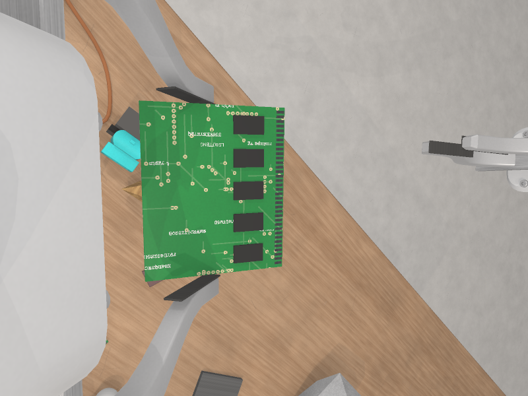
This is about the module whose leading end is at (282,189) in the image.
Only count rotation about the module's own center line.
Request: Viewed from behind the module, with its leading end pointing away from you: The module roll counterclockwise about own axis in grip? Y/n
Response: no
